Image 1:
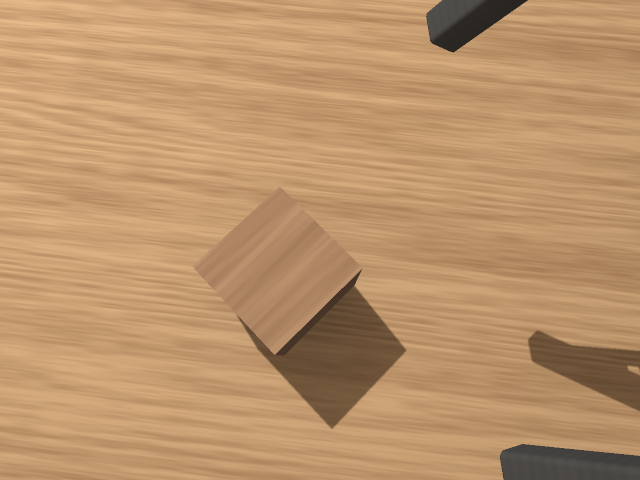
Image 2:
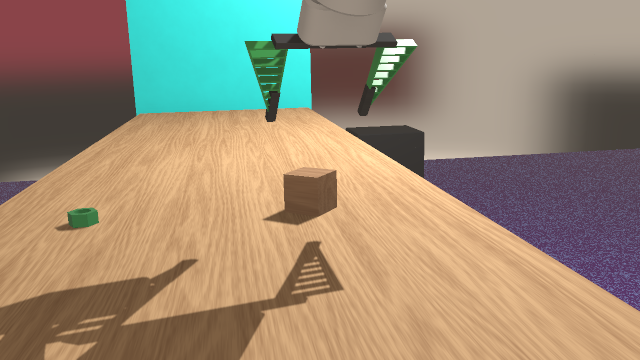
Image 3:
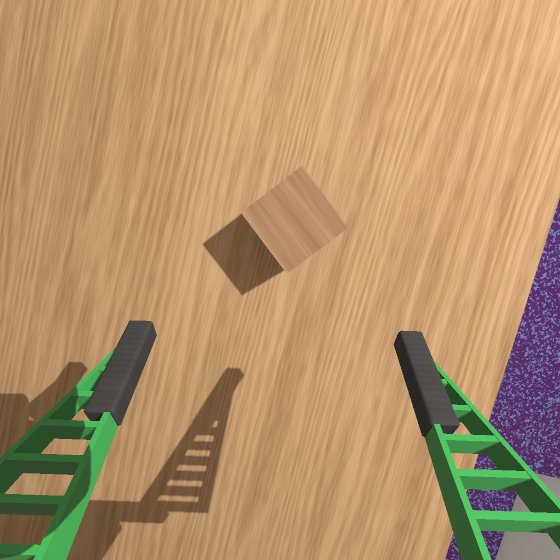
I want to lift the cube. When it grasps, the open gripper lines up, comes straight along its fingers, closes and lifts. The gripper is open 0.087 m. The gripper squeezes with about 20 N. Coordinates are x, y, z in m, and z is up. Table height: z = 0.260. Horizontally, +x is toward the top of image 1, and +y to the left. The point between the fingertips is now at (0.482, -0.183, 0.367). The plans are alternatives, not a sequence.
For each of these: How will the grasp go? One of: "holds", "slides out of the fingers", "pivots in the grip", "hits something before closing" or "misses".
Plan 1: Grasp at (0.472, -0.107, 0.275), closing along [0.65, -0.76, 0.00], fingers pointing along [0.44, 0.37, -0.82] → hits something before closing
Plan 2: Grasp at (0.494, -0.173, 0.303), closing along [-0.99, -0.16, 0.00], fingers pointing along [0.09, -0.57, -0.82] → misses
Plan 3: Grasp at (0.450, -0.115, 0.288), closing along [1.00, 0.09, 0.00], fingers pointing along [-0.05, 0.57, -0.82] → hits something before closing
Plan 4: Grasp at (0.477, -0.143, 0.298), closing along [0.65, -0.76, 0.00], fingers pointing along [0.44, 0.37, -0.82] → holds
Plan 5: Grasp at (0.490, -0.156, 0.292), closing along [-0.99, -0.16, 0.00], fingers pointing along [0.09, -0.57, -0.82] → slides out of the fingers
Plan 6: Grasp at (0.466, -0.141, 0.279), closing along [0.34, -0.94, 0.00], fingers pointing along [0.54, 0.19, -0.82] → slides out of the fingers
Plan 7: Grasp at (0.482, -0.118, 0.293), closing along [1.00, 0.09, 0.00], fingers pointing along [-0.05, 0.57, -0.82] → slides out of the fingers
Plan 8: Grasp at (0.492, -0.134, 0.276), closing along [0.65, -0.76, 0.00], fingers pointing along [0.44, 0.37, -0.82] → holds
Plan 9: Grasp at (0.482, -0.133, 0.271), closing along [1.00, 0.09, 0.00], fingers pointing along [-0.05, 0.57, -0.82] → holds
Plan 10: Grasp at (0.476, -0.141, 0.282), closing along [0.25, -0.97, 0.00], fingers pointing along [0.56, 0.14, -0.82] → slides out of the fingers
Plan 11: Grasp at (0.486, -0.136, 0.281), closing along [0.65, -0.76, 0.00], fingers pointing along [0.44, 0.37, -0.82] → holds
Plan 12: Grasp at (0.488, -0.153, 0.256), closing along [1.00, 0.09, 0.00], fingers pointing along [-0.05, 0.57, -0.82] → hits something before closing
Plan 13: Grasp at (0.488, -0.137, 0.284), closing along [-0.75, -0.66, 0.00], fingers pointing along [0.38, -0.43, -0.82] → holds
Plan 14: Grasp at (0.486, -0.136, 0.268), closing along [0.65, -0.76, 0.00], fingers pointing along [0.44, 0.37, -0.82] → holds
